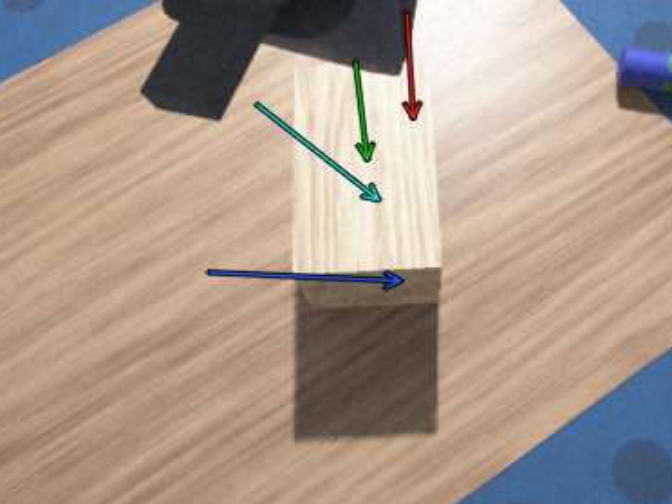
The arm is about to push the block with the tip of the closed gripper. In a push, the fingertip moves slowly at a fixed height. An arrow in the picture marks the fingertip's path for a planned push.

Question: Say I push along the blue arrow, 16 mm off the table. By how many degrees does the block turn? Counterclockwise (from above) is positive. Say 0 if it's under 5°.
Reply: 45
